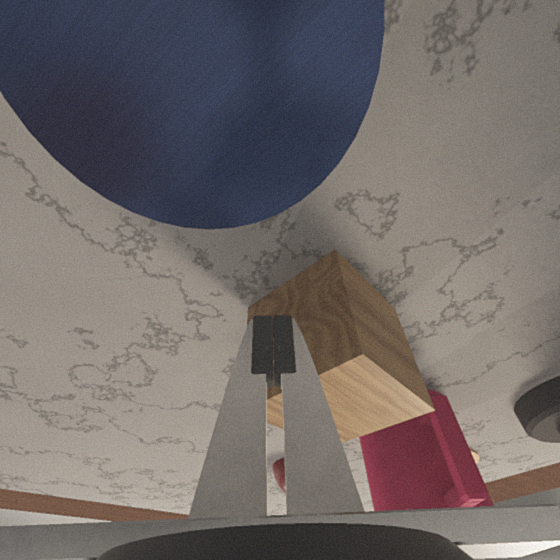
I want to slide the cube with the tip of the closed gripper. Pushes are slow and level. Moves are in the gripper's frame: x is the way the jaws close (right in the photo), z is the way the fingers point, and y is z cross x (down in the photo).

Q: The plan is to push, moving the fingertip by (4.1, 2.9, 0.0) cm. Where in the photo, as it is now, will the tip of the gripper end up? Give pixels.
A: (370, 365)

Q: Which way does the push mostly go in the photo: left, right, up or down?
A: right

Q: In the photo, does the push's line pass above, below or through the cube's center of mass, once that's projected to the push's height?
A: Above it

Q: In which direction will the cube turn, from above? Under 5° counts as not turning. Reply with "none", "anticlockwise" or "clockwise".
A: clockwise

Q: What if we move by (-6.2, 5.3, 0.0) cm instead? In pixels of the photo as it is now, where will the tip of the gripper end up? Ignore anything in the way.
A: (141, 401)

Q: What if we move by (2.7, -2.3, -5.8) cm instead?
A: (428, 487)
